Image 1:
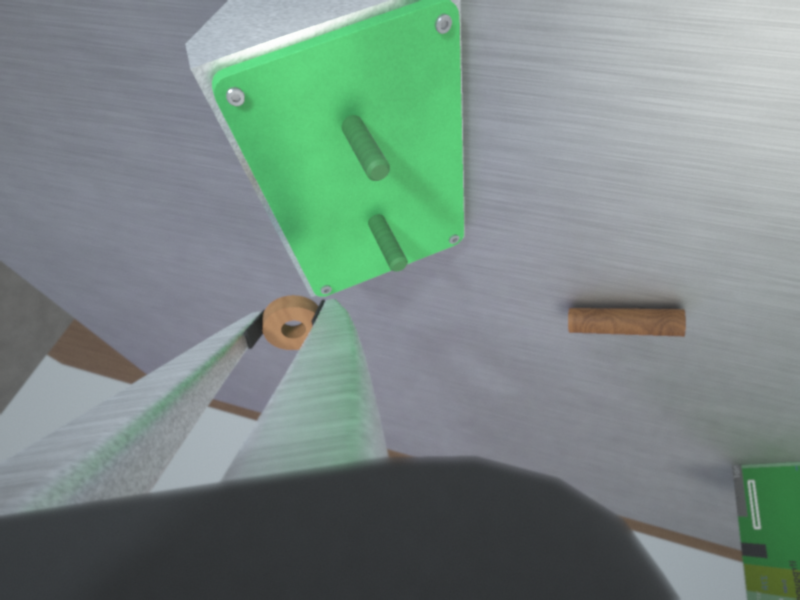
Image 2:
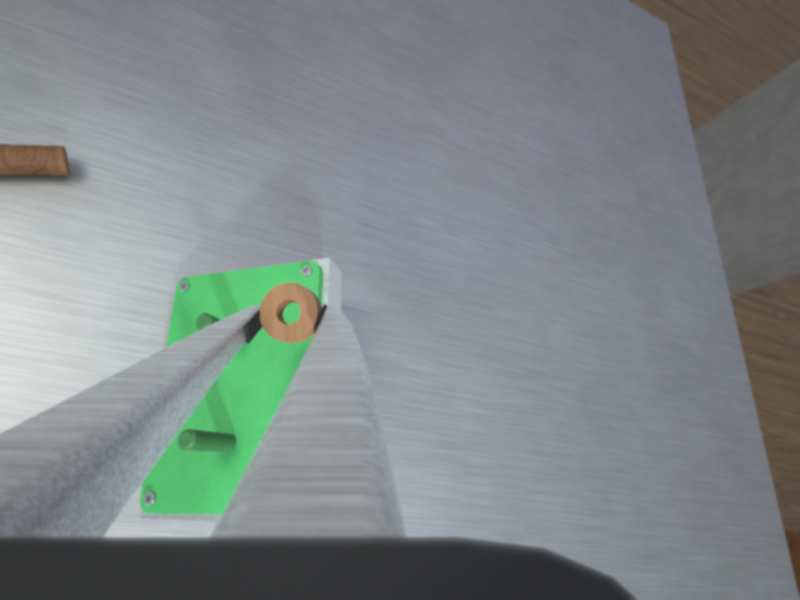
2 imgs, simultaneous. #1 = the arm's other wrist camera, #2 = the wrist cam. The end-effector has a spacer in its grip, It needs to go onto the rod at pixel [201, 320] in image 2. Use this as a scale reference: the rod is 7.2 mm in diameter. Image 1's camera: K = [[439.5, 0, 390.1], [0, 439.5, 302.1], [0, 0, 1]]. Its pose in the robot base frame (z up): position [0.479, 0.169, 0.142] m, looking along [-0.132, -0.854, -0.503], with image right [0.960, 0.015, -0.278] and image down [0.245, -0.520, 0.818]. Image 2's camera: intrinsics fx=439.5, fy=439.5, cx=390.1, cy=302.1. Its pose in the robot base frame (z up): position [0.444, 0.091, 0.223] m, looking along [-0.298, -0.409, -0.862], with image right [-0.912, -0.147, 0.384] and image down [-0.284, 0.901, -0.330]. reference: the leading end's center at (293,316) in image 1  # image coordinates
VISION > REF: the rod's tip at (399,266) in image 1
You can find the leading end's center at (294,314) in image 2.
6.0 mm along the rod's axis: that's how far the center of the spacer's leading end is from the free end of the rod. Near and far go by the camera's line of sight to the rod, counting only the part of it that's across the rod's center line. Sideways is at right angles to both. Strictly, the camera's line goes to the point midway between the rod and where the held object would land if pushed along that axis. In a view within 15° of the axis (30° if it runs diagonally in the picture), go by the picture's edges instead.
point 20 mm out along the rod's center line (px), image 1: (421,307)
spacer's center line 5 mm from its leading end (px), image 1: (293,326)
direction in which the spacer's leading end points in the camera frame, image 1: [-0.19, -0.65, 0.74]
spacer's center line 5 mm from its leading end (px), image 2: (289,312)
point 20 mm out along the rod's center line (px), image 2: (163,303)
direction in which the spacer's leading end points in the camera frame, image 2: [0.12, 0.14, 0.98]
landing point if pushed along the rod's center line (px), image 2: (302,319)
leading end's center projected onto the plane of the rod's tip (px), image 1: (289,303)
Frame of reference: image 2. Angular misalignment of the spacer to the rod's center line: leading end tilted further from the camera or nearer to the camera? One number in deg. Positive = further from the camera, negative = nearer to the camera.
13
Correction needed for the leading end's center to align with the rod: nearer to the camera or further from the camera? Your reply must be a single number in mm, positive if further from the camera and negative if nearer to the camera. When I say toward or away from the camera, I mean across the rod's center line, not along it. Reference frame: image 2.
37.4
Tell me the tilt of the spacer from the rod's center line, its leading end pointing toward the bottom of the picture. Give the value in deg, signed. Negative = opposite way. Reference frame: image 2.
-7
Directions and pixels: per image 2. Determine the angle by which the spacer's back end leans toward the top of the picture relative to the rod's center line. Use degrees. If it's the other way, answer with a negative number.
-7
